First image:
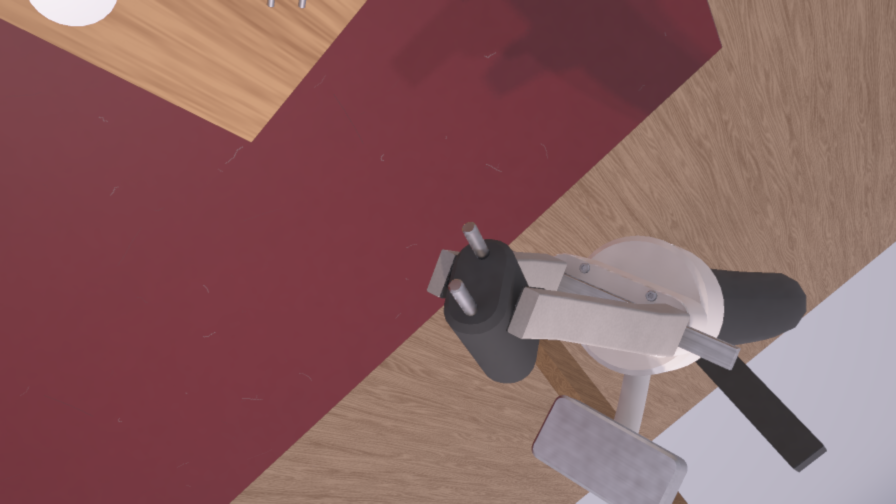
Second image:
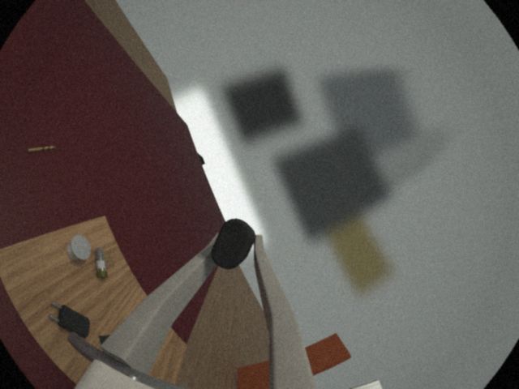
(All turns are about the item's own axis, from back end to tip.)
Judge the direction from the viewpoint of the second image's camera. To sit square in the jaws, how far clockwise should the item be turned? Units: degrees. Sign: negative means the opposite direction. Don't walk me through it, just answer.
-22.3

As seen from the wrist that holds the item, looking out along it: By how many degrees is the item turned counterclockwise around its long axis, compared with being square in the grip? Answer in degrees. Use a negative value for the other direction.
-22.3

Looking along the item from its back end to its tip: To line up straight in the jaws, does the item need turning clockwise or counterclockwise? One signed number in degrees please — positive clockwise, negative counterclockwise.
-22.3
